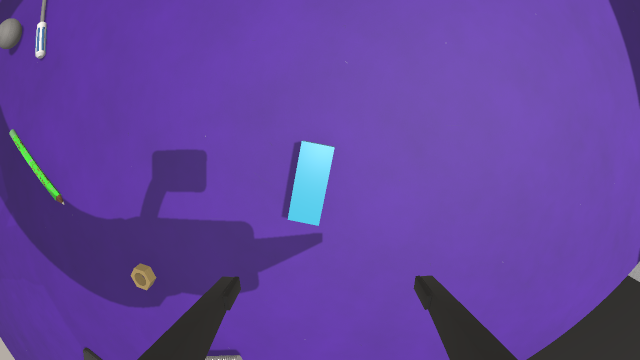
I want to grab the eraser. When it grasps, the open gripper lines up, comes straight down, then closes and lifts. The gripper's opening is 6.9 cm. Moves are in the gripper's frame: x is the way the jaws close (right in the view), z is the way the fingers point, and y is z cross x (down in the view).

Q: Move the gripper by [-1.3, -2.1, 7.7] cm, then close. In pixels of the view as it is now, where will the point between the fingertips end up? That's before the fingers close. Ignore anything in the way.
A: [306, 191]

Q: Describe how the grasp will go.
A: It's held firmly, and lifts cleanly.
